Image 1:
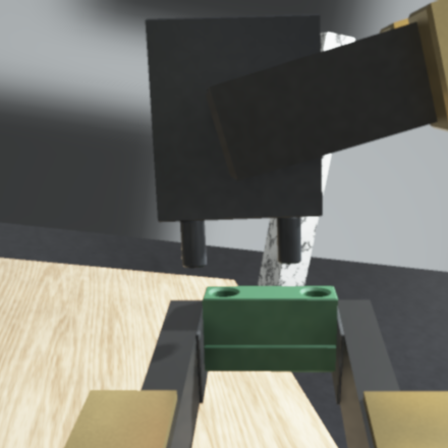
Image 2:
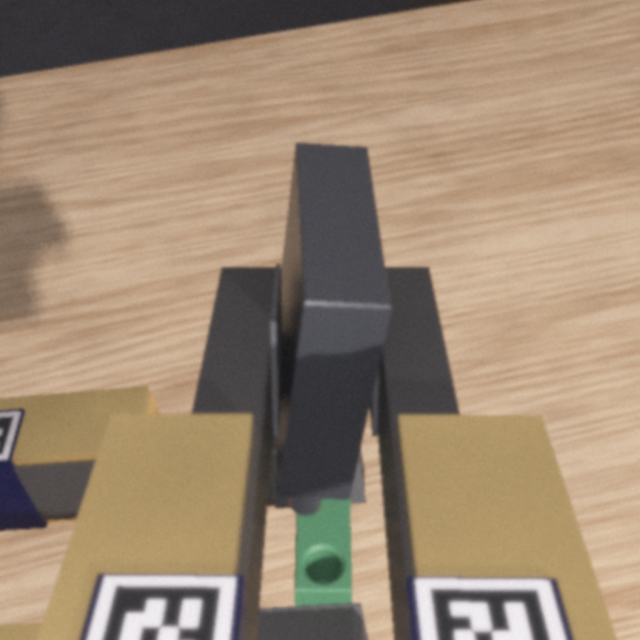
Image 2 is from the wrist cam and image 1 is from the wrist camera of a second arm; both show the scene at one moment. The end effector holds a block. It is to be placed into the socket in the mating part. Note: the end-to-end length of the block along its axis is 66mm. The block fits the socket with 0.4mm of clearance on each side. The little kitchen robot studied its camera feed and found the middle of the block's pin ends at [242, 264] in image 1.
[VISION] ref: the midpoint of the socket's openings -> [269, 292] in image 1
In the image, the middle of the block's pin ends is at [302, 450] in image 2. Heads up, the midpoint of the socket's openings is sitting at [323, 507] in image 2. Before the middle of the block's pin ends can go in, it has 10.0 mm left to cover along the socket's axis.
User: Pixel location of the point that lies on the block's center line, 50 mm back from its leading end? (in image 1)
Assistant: [235, 85]
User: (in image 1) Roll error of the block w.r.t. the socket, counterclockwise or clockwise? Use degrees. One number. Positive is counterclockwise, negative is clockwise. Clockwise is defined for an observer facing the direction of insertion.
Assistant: +3
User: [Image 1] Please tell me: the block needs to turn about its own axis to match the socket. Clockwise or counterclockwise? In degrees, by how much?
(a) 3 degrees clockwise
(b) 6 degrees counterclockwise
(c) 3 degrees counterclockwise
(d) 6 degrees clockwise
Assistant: a
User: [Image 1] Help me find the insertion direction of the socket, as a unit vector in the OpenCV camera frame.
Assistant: [0.01, 0.95, 0.30]
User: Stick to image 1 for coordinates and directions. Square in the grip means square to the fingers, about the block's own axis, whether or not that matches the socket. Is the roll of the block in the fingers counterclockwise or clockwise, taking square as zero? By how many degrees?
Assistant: counterclockwise, 3 degrees
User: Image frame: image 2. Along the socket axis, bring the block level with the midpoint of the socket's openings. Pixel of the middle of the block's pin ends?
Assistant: [302, 477]
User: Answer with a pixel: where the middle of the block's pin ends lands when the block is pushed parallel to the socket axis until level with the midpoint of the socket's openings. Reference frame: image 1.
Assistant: [242, 297]
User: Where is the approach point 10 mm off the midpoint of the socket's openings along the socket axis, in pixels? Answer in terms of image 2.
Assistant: [323, 481]
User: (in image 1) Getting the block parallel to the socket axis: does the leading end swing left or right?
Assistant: left
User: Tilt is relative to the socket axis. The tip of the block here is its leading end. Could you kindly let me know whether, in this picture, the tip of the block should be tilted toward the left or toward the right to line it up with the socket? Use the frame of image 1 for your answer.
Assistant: The tip should be tilted toward the left.
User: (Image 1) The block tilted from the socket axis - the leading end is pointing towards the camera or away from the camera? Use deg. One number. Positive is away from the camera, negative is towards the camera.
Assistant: -7
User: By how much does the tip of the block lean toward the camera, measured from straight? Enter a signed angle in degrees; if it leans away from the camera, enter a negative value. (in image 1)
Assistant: 7°
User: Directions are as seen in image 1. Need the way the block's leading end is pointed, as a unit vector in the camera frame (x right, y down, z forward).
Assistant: [0.03, 0.98, 0.18]
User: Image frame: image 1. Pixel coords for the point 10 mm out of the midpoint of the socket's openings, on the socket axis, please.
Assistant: [269, 260]
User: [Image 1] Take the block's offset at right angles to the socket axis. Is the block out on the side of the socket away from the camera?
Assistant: No
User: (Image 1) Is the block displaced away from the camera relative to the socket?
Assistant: No
